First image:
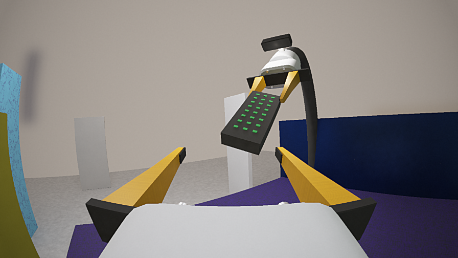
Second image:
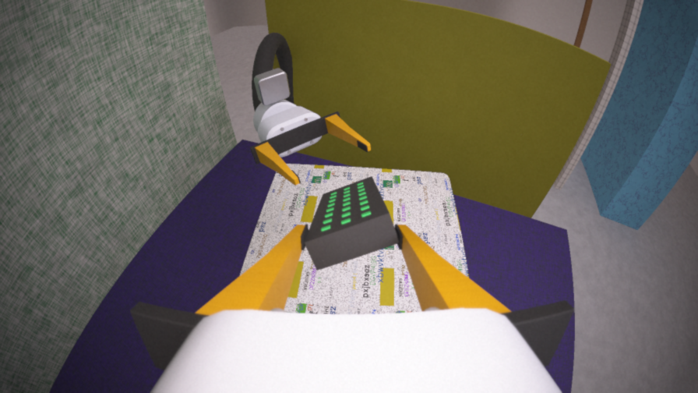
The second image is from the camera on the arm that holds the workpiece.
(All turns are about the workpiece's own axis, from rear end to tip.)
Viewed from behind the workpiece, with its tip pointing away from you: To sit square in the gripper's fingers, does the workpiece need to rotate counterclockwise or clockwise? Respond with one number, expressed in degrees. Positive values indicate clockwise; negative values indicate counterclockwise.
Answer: 20
